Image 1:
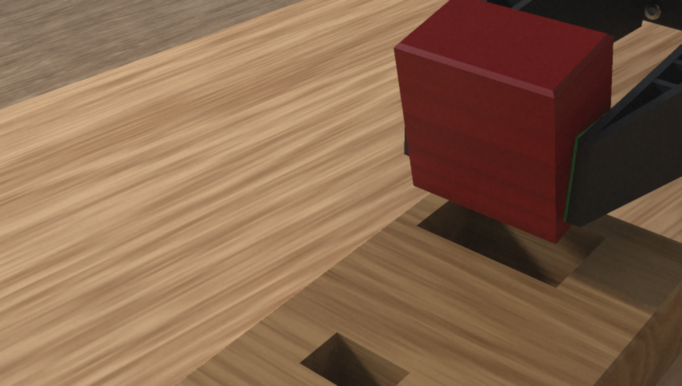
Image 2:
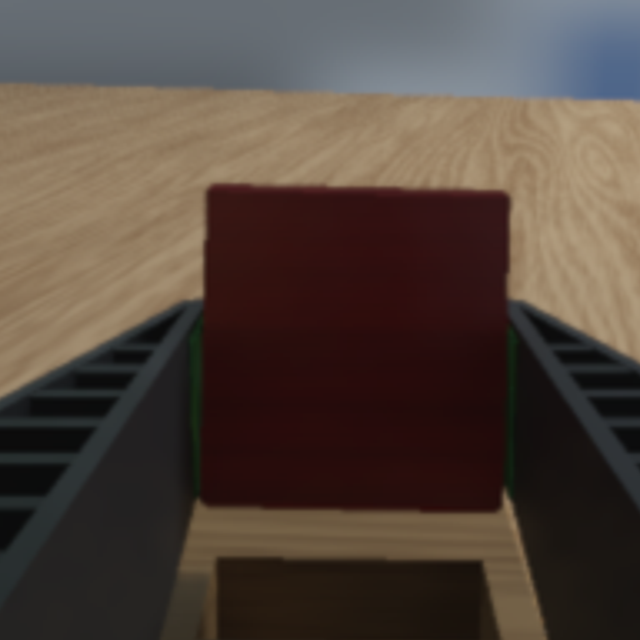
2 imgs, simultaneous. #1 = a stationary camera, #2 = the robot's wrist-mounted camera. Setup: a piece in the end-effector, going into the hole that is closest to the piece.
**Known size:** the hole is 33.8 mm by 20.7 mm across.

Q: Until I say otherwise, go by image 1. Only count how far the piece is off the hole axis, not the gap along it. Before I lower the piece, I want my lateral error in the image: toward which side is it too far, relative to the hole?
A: The left.
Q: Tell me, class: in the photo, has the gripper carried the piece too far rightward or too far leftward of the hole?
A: It has carried it too far leftward.
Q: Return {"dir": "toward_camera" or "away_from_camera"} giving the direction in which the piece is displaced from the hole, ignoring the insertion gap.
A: {"dir": "toward_camera"}
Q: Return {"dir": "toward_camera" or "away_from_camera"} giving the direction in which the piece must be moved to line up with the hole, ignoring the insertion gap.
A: {"dir": "away_from_camera"}
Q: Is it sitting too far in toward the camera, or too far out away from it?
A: Too far in toward the camera
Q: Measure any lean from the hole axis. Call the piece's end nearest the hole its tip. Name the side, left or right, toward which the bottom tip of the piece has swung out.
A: right
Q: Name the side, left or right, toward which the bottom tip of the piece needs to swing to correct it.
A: left
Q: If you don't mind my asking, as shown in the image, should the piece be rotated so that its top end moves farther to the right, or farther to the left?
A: Its top end should move 5° farther to the right.
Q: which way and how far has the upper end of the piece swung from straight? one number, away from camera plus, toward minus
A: -9°
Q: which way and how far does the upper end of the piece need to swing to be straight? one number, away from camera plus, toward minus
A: +9°
